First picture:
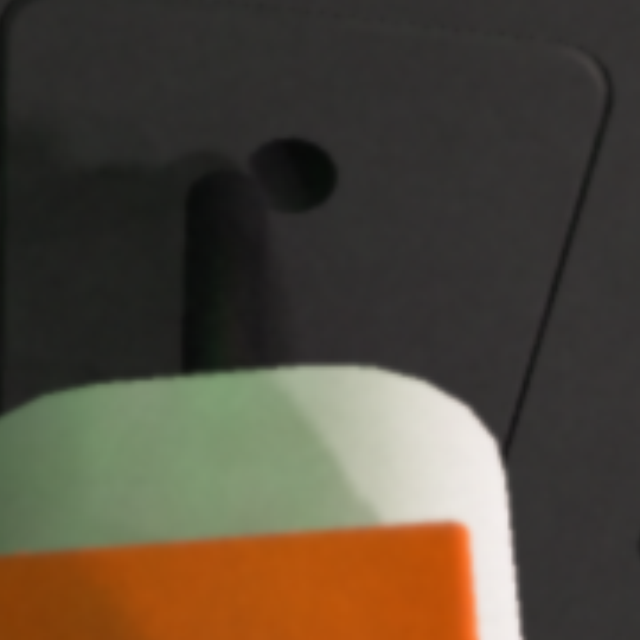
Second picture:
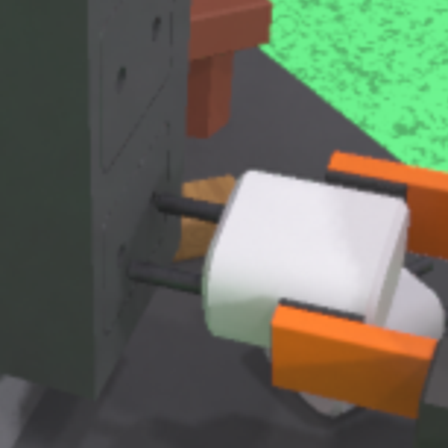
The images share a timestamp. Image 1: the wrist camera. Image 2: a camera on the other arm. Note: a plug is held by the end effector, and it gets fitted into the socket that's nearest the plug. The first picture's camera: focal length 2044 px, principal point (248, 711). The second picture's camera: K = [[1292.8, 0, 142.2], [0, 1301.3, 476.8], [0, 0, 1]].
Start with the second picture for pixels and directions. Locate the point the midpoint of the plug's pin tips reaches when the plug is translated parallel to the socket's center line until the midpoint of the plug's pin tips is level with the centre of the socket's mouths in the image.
(136, 233)
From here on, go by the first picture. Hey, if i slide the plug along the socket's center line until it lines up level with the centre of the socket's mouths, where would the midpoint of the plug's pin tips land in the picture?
(249, 307)
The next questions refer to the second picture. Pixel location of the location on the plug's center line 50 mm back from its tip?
(373, 283)
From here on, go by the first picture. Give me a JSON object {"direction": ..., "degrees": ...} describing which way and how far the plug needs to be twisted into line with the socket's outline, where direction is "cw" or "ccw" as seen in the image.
{"direction": "cw", "degrees": 13}
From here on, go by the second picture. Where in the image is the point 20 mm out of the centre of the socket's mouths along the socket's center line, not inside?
(225, 250)
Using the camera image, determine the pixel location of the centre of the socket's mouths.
(136, 228)
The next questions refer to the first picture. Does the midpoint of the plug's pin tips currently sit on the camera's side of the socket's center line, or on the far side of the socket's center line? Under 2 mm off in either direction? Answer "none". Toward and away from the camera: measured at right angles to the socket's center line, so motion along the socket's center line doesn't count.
none
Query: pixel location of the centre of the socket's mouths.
(270, 309)
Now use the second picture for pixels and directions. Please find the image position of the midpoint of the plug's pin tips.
(144, 235)
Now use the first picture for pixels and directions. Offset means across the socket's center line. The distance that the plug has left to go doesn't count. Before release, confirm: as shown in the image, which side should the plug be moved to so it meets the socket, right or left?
Right
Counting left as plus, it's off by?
1.2 mm
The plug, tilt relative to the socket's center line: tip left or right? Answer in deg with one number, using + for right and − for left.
-2
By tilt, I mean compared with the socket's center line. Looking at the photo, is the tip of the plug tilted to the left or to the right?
To the left.
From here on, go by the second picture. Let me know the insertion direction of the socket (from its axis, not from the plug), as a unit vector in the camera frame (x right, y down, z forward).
[-0.94, -0.27, 0.22]
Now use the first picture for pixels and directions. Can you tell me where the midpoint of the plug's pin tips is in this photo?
(248, 329)
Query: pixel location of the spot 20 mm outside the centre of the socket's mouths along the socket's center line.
(255, 578)
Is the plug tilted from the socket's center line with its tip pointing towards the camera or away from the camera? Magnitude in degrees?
0°
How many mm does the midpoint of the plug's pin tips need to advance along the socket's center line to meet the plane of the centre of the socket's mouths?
1.8 mm
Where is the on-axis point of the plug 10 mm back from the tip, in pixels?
(248, 459)
